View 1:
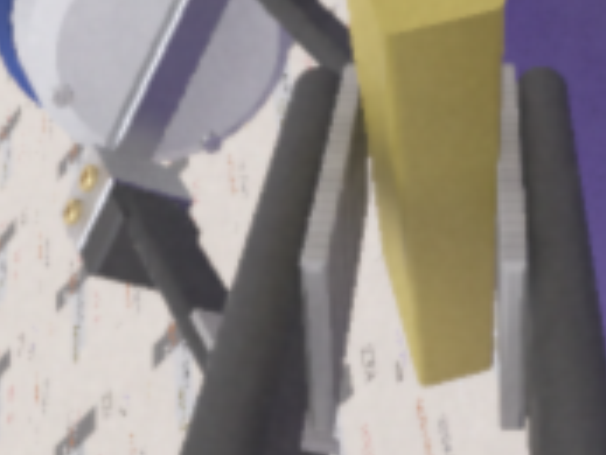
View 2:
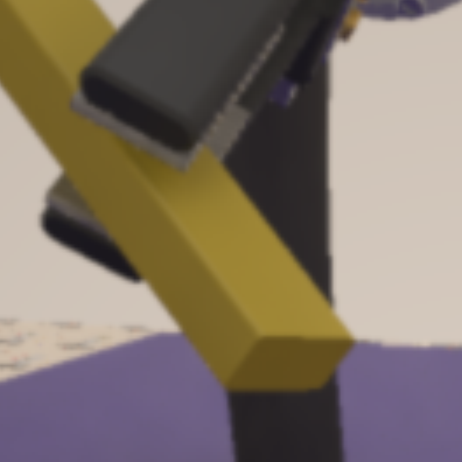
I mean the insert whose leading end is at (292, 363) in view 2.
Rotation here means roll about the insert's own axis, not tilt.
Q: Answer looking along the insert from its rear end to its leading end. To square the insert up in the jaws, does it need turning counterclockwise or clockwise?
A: Clockwise

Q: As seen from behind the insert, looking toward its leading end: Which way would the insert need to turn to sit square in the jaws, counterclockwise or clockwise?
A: Clockwise

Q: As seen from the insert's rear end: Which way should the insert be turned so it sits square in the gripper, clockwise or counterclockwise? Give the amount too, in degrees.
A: Clockwise, 15.9 degrees
